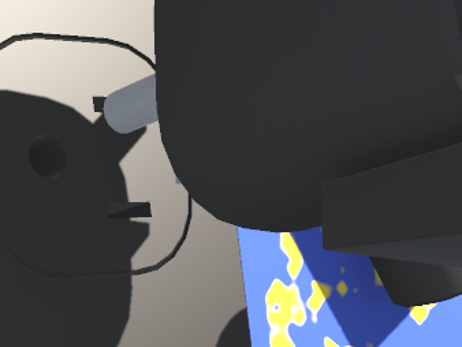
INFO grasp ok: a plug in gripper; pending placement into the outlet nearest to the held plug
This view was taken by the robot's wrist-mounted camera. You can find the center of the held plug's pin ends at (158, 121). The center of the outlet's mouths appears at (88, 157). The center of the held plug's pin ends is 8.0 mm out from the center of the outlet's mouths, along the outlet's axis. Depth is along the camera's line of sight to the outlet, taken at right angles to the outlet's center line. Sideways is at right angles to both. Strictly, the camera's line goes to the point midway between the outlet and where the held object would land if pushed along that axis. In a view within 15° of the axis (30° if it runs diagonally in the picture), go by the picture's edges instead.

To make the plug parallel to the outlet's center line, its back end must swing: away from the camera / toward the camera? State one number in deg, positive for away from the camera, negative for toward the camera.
0
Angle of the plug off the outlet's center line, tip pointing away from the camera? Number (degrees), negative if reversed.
0
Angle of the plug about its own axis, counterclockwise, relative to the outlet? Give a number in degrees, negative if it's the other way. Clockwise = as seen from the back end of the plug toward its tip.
-7
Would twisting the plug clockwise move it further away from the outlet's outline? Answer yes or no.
Yes
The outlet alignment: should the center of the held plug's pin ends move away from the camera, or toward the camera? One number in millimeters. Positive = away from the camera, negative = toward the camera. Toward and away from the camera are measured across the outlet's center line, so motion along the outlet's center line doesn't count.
-6
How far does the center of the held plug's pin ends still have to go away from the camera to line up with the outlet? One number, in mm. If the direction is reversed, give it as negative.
-6
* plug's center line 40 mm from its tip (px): (414, 18)
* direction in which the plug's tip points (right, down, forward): [-0.61, 0.01, 0.79]
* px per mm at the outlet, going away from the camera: 6.6
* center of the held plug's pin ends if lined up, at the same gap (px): (127, 141)
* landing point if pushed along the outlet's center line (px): (119, 137)
